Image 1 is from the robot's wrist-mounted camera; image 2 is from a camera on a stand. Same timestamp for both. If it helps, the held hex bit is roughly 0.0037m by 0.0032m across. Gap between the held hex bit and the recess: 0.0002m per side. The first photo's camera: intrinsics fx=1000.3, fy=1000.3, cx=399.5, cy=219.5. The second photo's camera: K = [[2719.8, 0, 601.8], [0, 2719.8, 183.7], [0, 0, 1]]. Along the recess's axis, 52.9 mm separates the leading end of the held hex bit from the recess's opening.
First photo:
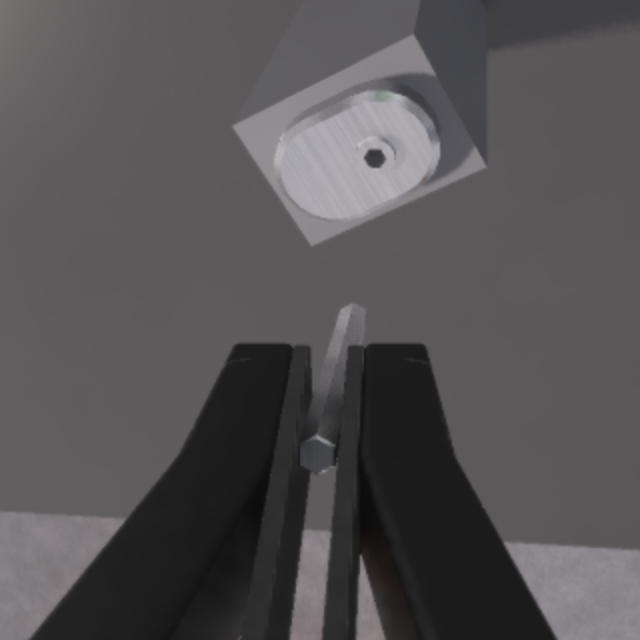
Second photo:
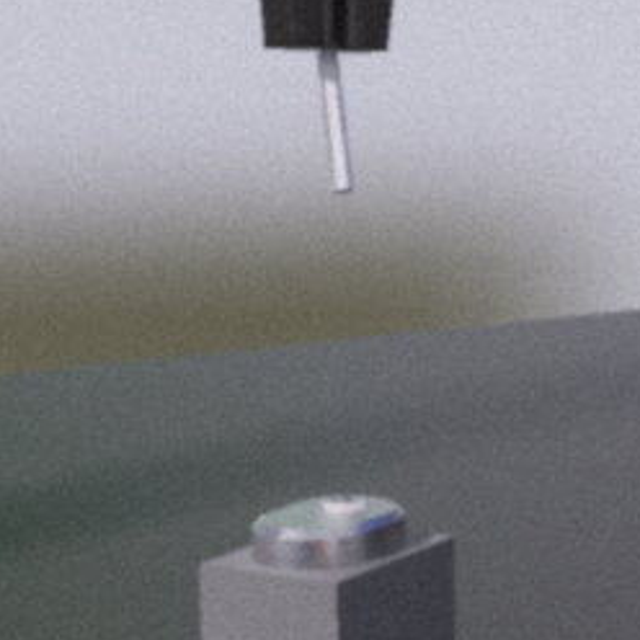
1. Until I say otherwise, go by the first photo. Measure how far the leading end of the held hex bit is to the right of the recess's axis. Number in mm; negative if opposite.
2
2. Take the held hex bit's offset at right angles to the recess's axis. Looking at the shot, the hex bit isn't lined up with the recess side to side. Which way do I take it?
Left
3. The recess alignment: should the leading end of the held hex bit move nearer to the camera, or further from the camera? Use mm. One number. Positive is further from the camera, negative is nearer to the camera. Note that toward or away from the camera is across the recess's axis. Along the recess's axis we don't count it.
4
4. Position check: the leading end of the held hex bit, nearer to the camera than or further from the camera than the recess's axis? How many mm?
nearer, 4 mm
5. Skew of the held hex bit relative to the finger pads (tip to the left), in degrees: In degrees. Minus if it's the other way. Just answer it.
-2
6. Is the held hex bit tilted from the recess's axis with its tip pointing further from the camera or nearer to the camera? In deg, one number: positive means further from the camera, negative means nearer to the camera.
17
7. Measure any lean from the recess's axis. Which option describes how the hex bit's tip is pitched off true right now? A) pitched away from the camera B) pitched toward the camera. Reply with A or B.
A
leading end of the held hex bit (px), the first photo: [353, 316]
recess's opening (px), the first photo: [375, 158]
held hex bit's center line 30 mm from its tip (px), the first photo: [328, 411]
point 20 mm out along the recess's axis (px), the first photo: [362, 213]
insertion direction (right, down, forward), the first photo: [0.08, -0.48, 0.88]
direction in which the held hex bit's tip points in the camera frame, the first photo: [0.03, -0.20, 0.98]
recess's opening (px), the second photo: [343, 499]
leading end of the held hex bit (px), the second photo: [343, 191]
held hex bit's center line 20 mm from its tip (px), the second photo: [330, 78]
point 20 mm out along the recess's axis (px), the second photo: [341, 384]
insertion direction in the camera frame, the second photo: [0.01, 0.99, 0.10]
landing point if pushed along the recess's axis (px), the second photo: [347, 493]
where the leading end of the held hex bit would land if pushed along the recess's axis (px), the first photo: [390, 140]
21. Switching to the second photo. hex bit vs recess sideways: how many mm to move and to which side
1 mm, left
